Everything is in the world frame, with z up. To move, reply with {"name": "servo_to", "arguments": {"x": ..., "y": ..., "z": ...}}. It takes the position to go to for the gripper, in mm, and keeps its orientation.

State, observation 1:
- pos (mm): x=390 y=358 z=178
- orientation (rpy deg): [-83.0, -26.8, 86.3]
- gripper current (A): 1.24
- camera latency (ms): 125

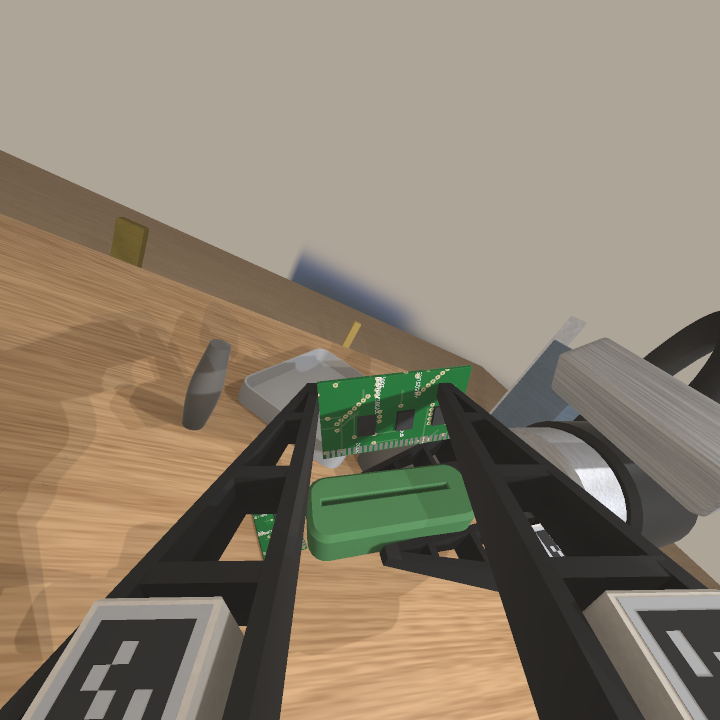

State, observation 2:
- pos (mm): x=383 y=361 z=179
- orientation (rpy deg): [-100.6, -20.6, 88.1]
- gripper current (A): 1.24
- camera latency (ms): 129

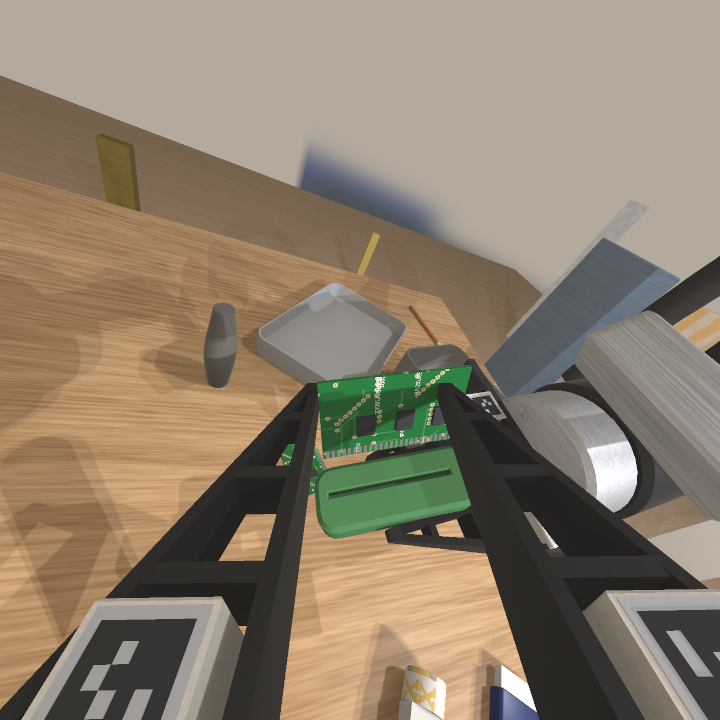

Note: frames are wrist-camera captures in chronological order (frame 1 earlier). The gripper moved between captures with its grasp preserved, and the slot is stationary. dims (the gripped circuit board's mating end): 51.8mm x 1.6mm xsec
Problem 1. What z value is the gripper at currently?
179 mm
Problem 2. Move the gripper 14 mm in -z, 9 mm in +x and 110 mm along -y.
{"name": "servo_to", "arguments": {"x": 392, "y": 251, "z": 165}}
